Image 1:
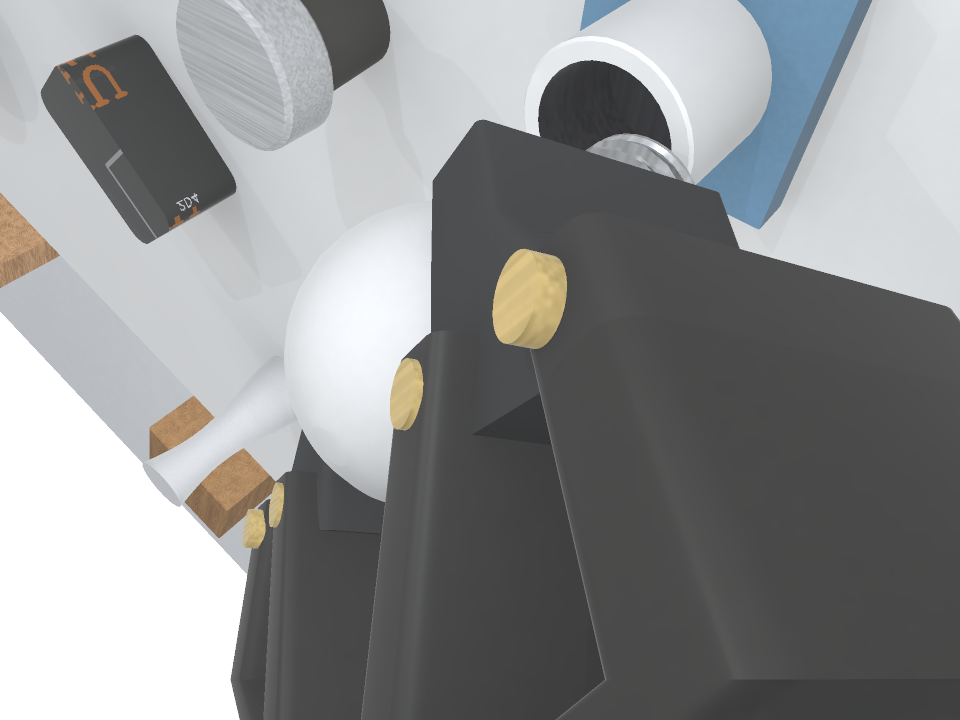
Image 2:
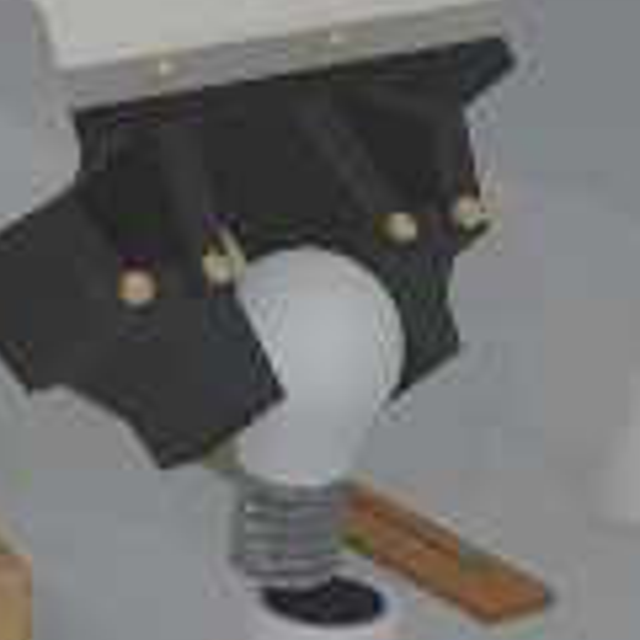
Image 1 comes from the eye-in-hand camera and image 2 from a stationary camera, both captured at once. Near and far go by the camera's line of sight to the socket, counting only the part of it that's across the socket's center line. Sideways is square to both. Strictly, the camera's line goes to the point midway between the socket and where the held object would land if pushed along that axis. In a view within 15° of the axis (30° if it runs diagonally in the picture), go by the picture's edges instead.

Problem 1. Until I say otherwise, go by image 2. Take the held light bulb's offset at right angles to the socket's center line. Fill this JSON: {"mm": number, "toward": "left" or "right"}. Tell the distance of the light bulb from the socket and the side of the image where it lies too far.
{"mm": 6, "toward": "left"}
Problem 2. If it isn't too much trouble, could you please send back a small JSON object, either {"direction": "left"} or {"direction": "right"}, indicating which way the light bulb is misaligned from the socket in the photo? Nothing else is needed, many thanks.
{"direction": "left"}
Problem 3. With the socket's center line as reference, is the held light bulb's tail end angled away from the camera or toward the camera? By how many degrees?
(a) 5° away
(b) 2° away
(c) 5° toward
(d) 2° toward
d
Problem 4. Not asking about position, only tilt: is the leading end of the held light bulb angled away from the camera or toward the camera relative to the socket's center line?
Away
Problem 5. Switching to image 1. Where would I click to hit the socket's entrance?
(601, 138)
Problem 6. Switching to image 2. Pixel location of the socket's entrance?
(324, 599)
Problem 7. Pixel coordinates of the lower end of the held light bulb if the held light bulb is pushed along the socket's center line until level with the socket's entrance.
(282, 581)
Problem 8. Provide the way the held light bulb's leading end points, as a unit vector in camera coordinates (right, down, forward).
[-0.10, 0.94, 0.33]
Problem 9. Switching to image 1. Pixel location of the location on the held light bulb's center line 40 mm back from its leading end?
(407, 384)
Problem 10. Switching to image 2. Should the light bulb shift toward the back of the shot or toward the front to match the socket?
Toward the front
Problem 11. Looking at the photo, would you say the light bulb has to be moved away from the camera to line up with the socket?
No
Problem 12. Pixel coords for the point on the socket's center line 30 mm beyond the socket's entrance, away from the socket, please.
(342, 409)
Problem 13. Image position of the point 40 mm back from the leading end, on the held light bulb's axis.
(308, 316)
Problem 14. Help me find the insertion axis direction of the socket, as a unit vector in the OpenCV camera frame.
[-0.09, 0.95, 0.30]
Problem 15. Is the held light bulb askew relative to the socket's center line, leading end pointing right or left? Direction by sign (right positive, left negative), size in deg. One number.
0
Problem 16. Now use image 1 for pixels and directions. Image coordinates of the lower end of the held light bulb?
(639, 199)
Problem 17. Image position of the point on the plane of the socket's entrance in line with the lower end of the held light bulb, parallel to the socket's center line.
(649, 189)
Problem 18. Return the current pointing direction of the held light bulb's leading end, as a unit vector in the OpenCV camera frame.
[0.63, -0.53, 0.57]
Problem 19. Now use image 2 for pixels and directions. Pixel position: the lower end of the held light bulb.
(283, 565)
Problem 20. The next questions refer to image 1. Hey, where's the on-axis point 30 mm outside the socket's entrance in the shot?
(439, 262)
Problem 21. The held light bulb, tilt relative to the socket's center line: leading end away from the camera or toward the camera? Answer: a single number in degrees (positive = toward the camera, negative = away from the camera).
-1
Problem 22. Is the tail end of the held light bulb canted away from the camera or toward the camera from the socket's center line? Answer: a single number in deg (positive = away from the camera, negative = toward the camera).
-1
